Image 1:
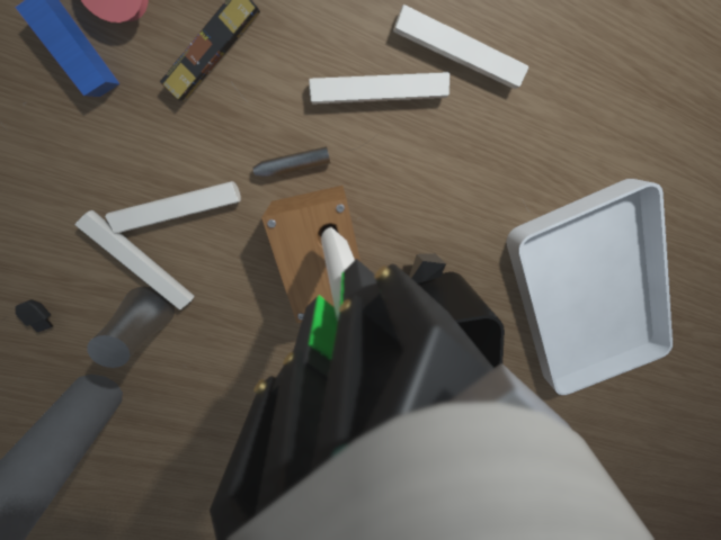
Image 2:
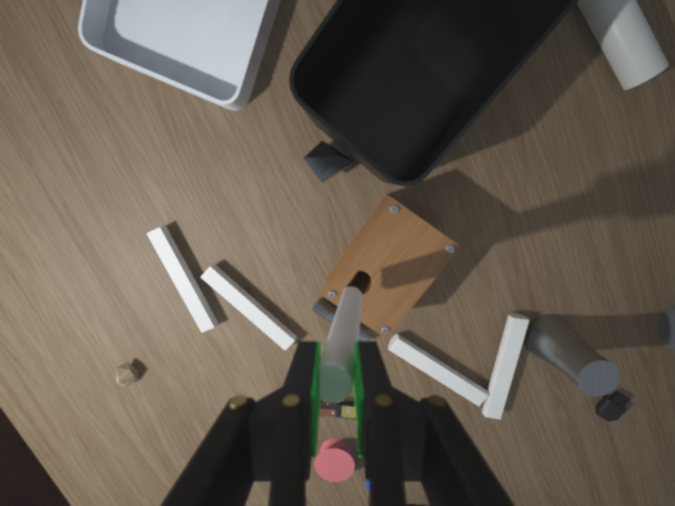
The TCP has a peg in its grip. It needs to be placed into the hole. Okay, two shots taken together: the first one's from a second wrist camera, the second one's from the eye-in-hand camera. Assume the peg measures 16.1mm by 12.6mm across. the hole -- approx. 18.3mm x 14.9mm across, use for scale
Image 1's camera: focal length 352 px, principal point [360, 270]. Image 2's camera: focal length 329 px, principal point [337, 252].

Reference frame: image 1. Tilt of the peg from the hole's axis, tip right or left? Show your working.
Tip at [333, 239]
30 mm back along its center line: [338, 255]
If it were straight, that would be at [335, 256]
The difference has a component of 3.7 px right
At about 1.8 px/mm, that's 3.7 / 1.8 = 2.1 mm
Its back end leans asin(2.1 / 30) = 4° that way, so its tip points left
Answer: Left

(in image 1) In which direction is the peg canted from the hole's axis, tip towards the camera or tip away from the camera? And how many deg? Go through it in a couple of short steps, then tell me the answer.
Tip at [333, 239]
30 mm back along its center line: [338, 255]
If it were straight, that would be at [335, 256]
The difference has a component of 0.6 px towards the camera
At about 1.67 px/mm, that's 0.6 / 1.67 = 0.4 mm
Its back end leans asin(0.4 / 30) = 1° that way, so its tip points away from the camera
Answer: 1 degree away

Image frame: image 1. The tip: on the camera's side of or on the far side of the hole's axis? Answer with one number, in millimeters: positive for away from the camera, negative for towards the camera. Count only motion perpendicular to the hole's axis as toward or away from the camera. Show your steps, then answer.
Image 1: tip at [333, 239], hole at [330, 236]
Image 2: tip at [350, 298], hole at [359, 283]
Let g be the gap along the axis, d the offset away from image 1's camera, and s the offset to the right in image 1
s ≈ 2.3 mm
In image 1 it looks 1.6 mm out along the axis: 0.31 g + 0.95 d - 0.01 s = 1.6
In image 2 it looks 9.7 mm out along the axis: 0.31 g - 0.65 d - 0.7 s = 9.7
Solving: g = 23.8 mm, d = -6.1 mm
Answer: -6.1

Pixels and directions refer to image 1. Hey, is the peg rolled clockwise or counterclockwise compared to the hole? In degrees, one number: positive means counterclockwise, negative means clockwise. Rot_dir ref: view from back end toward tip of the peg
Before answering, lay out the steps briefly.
Across its tip, its midline runs from [327, 245] to [340, 232]
Matched to the hole, that would run from [325, 241] to [342, 236]
So it's rolled about 34° counterclockwise
Answer: 34
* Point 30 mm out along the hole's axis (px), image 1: [331, 251]
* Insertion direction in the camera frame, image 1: [-0.09, -0.40, 0.91]
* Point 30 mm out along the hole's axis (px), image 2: [360, 297]
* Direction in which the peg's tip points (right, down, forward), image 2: [0.11, -0.18, 0.98]
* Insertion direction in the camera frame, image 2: [0.06, -0.22, 0.97]
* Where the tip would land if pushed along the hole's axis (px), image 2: [351, 286]
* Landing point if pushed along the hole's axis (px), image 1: [333, 228]
